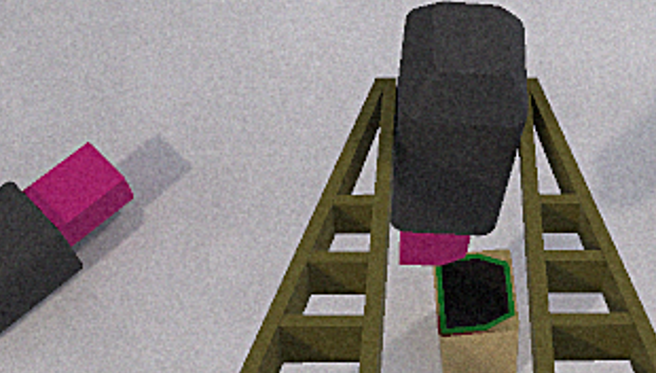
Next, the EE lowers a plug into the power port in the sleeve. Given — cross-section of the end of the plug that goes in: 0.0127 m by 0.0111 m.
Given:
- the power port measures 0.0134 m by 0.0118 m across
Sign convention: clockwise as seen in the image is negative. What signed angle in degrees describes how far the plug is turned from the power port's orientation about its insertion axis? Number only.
-4.8
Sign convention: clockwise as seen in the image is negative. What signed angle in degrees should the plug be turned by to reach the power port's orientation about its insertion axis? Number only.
4.8
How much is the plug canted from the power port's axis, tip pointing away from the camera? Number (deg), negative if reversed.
-1.6
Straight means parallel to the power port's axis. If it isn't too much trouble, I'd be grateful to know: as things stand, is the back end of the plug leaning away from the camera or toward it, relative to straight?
Away
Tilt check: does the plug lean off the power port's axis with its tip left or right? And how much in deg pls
left, 8.0°
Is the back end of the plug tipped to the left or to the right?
right
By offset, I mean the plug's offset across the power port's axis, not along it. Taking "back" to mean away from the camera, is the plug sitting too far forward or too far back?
too far back
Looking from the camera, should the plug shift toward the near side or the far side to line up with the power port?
Near side
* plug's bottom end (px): [432, 232]
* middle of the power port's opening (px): [475, 291]
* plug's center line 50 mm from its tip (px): [468, 50]
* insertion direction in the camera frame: [0.00, 0.53, 0.85]
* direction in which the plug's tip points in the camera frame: [-0.14, 0.56, 0.82]
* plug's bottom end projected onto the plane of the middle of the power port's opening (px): [438, 291]
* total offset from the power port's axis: 6.8 mm
